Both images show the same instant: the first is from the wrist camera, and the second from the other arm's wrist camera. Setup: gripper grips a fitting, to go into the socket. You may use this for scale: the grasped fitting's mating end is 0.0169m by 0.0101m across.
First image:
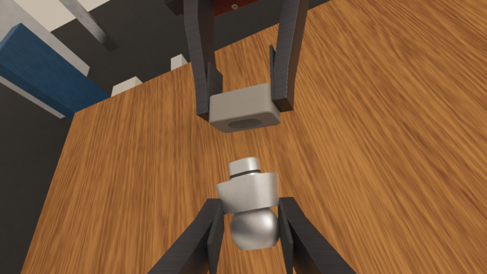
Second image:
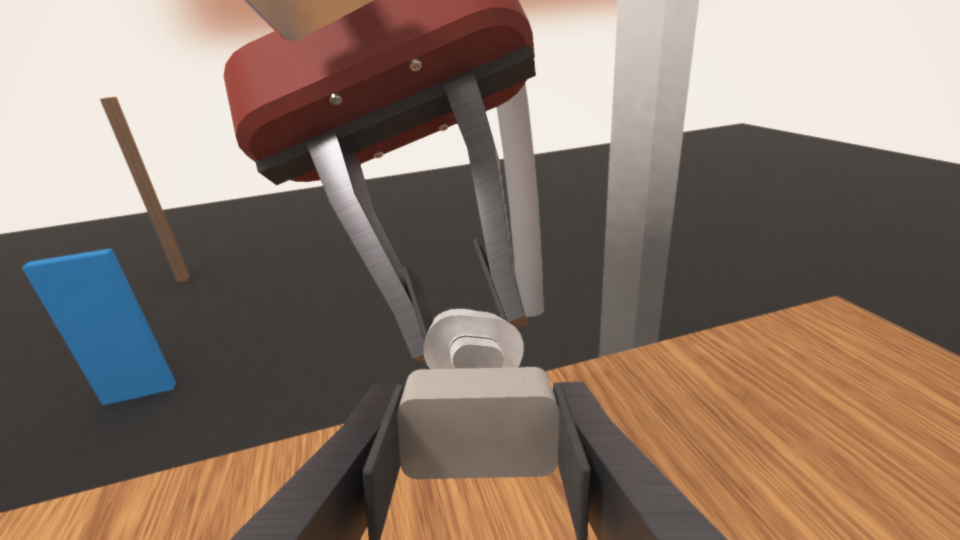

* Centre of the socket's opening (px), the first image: (245, 124)
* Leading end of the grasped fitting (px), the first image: (242, 161)
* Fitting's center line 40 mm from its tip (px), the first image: (256, 245)
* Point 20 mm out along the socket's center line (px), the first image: (245, 159)
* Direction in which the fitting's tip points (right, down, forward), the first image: [-0.16, -0.93, 0.32]
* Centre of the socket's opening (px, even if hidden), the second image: (478, 405)
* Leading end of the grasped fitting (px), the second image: (478, 360)
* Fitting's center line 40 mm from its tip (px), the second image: (464, 323)
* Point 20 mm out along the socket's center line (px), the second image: (478, 372)
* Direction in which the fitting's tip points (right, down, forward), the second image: [0.14, 0.17, -0.98]
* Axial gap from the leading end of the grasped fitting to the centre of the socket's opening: 22 mm
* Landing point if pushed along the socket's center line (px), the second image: (479, 394)
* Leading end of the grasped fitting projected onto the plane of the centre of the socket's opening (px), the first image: (242, 122)
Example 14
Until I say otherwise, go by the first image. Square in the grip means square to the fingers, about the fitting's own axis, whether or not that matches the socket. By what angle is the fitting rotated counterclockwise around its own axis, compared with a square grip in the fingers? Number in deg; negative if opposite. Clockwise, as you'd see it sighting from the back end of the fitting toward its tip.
+30
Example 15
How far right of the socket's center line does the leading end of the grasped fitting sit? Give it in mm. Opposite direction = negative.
-1
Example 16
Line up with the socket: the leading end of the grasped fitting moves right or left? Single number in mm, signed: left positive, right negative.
-1
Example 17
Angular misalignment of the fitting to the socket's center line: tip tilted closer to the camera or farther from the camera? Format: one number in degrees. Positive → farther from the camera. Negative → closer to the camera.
+1
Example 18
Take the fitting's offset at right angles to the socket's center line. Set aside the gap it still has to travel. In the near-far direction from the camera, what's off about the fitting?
It's too near the camera.
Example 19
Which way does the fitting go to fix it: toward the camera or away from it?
Away from the camera, 3 mm.
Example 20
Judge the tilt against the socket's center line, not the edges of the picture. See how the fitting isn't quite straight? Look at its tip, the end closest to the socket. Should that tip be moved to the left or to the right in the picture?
Right
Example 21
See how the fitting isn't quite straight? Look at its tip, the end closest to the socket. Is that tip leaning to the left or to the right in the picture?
Left
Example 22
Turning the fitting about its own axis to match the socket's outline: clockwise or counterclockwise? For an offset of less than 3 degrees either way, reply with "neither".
Clockwise
